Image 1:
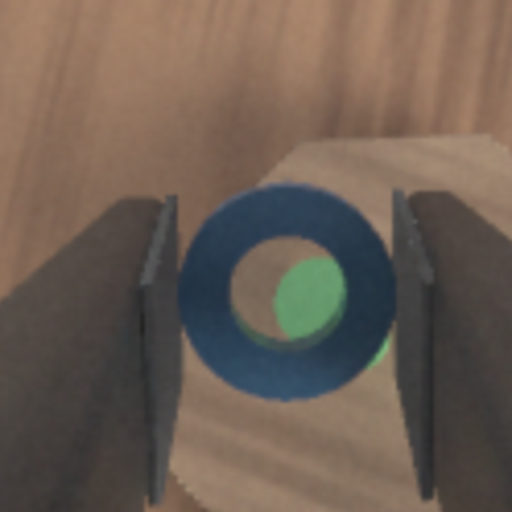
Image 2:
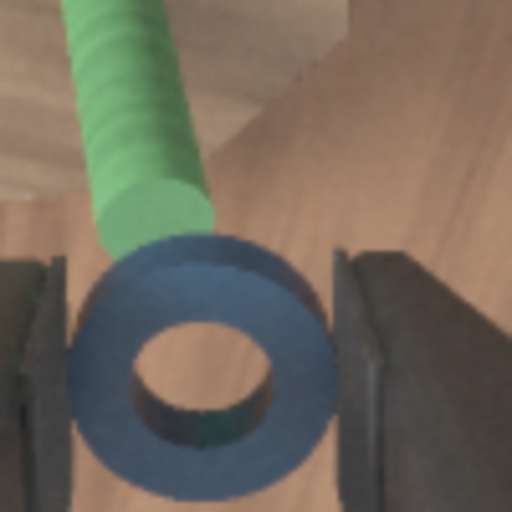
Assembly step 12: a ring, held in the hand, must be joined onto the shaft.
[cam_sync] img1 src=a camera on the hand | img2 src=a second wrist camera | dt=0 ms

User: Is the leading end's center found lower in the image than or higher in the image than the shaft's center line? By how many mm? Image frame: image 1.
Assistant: Higher, 0.2 mm
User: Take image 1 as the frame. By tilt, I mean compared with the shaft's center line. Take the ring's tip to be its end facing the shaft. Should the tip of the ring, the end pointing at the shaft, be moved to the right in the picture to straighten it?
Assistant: Yes
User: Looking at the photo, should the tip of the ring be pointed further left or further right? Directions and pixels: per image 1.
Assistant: It should be pointed further right.
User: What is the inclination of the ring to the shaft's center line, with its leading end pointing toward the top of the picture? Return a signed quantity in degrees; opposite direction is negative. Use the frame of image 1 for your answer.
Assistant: 17
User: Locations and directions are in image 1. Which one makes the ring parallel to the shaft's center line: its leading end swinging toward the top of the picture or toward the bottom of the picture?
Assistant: Down
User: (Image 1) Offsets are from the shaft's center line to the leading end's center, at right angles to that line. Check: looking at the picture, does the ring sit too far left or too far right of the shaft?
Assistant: Too far left
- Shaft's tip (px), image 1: (321, 303)
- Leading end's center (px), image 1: (286, 284)
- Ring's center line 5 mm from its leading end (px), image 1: (287, 294)
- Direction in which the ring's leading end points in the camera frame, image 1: [-0.02, -0.04, 1.00]
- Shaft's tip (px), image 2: (156, 224)
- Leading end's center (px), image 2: (202, 350)
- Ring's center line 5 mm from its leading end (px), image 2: (201, 385)
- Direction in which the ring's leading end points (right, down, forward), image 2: [0.01, -0.37, 0.93]
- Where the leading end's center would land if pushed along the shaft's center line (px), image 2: (176, 224)
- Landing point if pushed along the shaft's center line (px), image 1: (305, 301)
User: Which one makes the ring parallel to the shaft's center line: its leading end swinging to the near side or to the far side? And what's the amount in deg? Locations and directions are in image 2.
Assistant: Near side, 18°
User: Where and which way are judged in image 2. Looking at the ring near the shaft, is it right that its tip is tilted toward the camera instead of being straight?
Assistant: No
